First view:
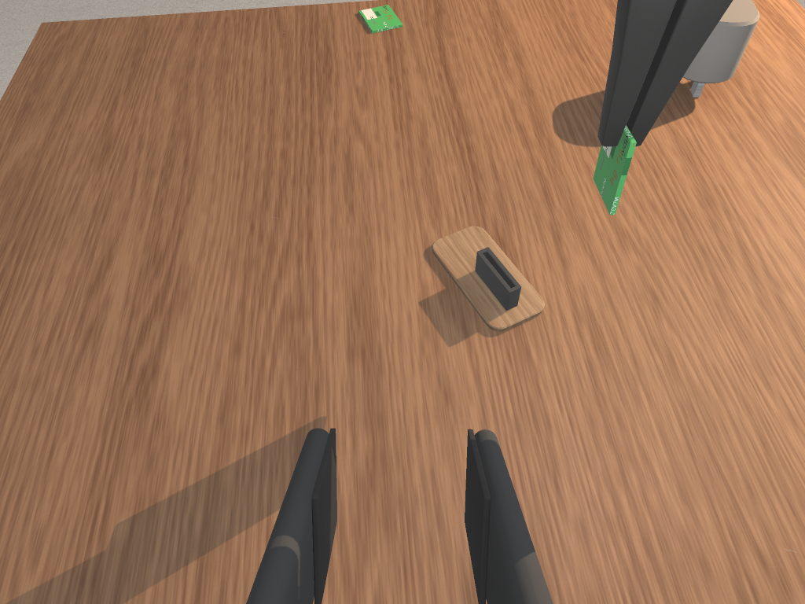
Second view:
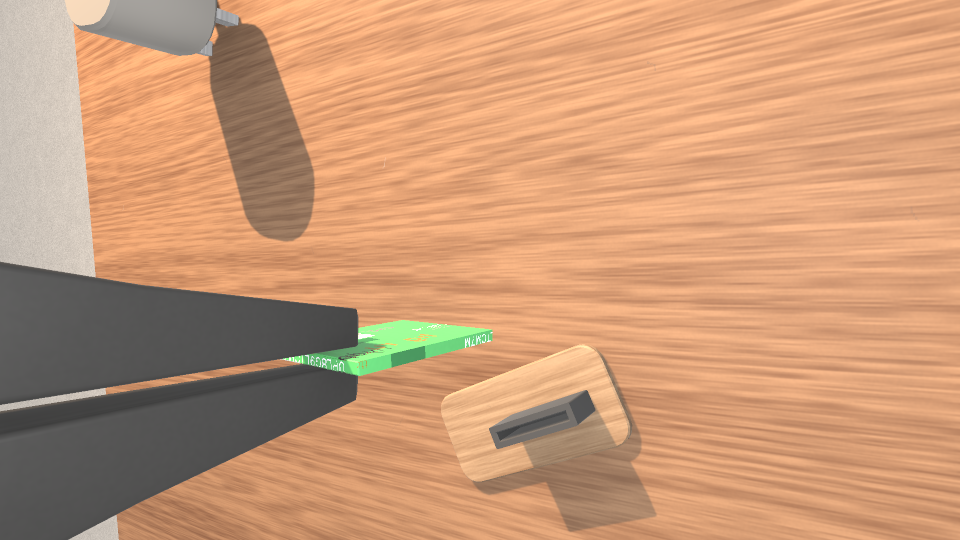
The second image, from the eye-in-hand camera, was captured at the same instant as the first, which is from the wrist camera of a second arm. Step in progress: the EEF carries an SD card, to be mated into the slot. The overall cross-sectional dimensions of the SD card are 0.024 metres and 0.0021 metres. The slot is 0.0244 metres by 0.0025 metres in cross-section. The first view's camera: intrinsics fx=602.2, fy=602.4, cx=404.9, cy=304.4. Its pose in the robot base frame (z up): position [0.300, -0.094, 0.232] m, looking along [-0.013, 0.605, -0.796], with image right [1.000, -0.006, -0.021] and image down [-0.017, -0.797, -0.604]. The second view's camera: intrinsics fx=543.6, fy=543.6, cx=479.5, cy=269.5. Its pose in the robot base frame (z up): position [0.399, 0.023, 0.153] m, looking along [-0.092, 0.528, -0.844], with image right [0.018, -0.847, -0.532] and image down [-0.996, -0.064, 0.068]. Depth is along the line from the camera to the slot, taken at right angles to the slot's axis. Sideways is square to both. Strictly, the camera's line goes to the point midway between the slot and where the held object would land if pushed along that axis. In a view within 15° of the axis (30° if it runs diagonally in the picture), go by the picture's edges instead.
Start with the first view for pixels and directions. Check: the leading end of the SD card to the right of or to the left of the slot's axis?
Right
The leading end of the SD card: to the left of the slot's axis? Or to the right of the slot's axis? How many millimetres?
Right, 36 mm
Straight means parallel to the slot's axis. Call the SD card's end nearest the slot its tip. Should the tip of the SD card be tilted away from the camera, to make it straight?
Yes
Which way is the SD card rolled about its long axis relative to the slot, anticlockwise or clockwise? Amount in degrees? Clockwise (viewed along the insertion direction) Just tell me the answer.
Clockwise, 24°
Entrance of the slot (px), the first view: (498, 269)
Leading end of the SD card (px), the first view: (603, 196)
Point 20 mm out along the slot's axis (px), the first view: (503, 239)
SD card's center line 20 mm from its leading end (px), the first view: (615, 153)
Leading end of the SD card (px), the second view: (445, 329)
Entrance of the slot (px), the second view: (531, 426)
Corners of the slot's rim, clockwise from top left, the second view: (496, 433), (565, 411), (568, 420), (499, 441)
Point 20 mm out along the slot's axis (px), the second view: (495, 451)
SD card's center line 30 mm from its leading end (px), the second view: (318, 356)
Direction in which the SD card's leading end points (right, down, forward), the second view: [0.62, -0.06, 0.79]
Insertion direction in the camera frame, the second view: [0.53, -0.07, 0.84]
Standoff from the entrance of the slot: 48 mm
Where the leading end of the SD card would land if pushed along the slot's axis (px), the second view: (547, 301)
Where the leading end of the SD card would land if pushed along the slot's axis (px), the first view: (578, 273)
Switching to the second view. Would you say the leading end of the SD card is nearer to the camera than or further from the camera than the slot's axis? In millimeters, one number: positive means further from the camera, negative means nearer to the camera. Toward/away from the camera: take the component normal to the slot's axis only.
-23
